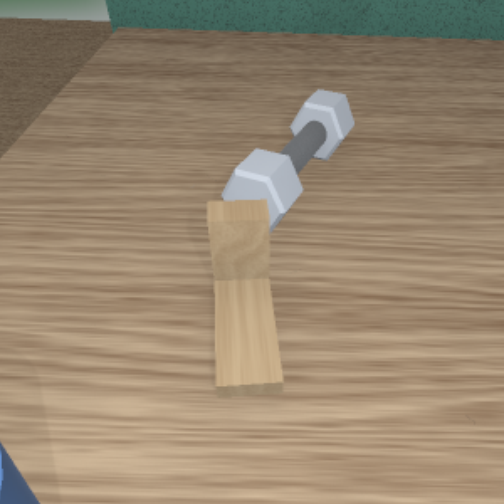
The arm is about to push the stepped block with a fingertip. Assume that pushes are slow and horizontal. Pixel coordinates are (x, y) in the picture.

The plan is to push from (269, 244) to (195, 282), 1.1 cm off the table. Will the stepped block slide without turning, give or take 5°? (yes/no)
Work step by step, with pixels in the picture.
In the picture, it goes mostly left.
The center of mass is at (242, 283). Projected to the push's height, it's at (242, 292).
The push's line passes above the center of mass.
Pushing left, above the center of mass, turns it counterclockwise.
Answer: no
